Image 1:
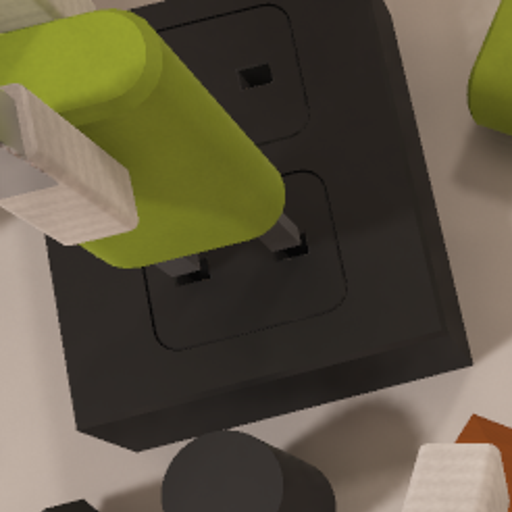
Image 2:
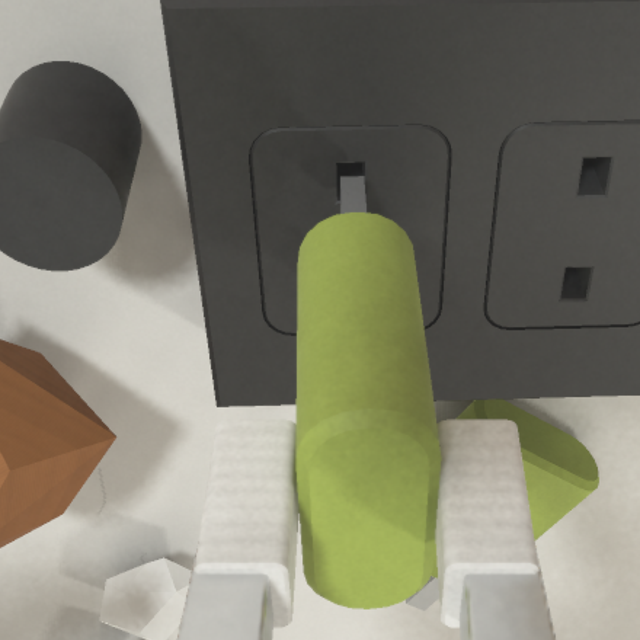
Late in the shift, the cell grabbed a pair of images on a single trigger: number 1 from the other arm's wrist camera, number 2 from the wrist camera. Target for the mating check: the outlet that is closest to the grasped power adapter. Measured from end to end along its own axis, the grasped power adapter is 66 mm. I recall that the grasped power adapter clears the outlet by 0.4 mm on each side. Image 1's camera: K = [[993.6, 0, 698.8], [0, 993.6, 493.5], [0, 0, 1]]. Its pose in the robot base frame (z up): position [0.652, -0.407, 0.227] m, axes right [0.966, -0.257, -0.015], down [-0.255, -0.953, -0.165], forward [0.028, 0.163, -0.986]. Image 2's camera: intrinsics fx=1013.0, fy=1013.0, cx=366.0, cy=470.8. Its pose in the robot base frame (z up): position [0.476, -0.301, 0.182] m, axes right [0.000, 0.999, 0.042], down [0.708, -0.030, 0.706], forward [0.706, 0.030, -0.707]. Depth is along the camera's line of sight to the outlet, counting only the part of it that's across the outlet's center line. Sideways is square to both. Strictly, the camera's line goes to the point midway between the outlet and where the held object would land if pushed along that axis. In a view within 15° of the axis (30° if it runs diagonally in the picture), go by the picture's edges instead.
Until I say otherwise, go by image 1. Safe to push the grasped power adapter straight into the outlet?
Yes. It's lined up and straight, so slide it straight in.
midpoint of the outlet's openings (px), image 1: (240, 258)
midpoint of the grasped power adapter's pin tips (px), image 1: (236, 253)
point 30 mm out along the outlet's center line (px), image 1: (165, 195)
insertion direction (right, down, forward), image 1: [0.01, 0.17, 0.99]
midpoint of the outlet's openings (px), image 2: (351, 238)
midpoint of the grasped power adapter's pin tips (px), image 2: (352, 247)
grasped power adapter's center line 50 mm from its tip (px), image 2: (364, 441)
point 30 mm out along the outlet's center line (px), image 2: (357, 341)
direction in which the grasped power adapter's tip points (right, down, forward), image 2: [-0.04, -0.71, 0.70]
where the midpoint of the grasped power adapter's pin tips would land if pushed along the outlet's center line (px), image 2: (352, 239)
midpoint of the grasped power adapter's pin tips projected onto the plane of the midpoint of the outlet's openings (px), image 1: (241, 258)
